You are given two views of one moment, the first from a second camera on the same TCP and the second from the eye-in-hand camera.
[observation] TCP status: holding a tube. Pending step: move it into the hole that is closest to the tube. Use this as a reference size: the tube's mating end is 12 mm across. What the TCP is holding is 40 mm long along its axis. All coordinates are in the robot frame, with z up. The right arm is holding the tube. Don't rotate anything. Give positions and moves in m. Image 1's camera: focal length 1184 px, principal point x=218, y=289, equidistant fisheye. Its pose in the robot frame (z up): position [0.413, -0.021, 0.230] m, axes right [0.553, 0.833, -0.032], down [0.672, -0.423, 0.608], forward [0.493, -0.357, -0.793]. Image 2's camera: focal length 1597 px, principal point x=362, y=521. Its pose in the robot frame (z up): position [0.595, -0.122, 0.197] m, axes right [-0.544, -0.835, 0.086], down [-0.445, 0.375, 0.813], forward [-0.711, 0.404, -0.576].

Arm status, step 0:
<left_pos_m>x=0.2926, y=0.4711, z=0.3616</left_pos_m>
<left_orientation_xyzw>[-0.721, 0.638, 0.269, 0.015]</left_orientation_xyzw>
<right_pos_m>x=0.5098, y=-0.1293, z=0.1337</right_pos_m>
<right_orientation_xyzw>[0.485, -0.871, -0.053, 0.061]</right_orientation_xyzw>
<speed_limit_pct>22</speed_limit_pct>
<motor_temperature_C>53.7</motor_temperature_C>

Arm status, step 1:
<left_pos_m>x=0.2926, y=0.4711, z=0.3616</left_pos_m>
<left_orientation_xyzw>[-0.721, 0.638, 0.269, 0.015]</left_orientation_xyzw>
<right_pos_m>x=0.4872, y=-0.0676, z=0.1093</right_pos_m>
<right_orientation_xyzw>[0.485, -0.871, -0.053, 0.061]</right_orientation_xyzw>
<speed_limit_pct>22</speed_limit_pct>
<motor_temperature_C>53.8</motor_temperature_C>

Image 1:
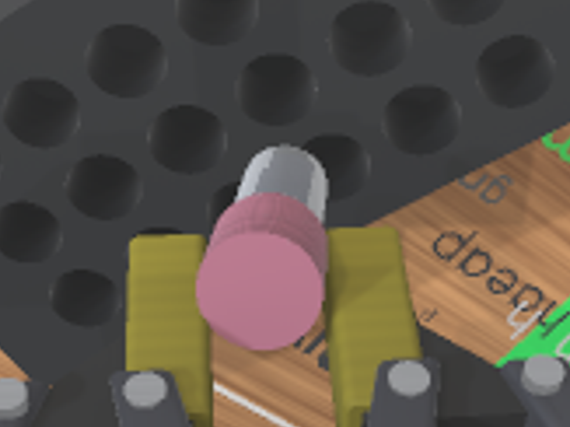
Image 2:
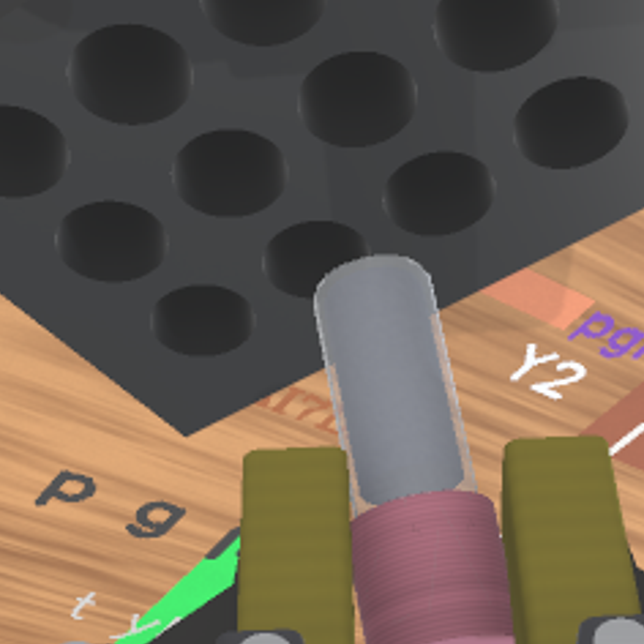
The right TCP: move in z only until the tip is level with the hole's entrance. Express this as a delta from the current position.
x=0.0000, y=0.0000, z=-0.0280
